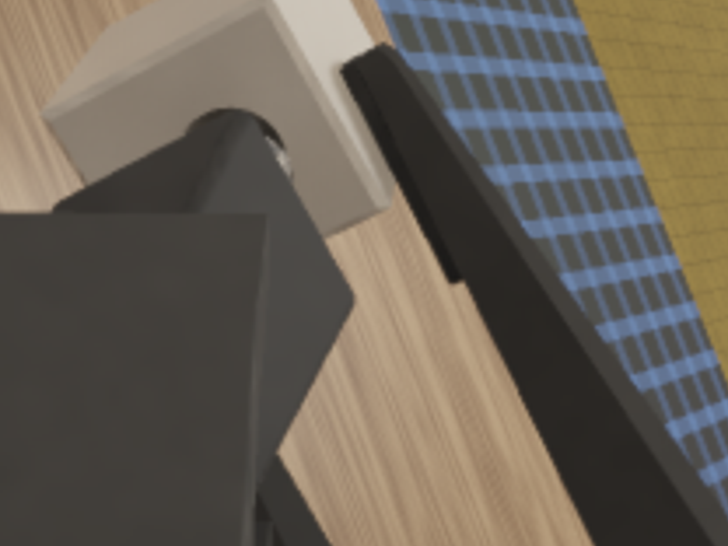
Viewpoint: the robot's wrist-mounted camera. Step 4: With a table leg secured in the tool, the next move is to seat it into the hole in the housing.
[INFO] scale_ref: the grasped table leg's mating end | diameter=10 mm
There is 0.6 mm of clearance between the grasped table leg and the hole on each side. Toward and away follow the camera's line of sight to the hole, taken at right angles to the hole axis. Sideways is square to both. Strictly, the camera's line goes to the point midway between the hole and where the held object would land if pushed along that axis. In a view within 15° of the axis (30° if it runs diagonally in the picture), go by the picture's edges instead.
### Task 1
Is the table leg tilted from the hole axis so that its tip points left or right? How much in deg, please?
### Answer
right, 2 degrees
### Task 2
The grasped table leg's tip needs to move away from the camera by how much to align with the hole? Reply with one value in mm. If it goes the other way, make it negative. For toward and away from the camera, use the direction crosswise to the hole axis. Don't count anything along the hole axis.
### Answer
+1.4
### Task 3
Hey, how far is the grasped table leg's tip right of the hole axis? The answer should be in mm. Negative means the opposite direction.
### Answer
+1.8
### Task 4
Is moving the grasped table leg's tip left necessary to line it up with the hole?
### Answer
yes
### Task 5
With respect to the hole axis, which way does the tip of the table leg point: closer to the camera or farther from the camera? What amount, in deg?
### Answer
farther, 1 degree
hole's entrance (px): (232,161)
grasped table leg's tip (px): (244,177)
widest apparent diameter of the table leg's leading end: 99 px
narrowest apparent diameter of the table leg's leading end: 92 px
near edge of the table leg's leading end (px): (263,134)
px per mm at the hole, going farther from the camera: 9.3
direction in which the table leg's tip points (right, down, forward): [0.13, -0.41, 0.90]
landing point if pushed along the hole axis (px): (253,155)
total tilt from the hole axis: 2 degrees
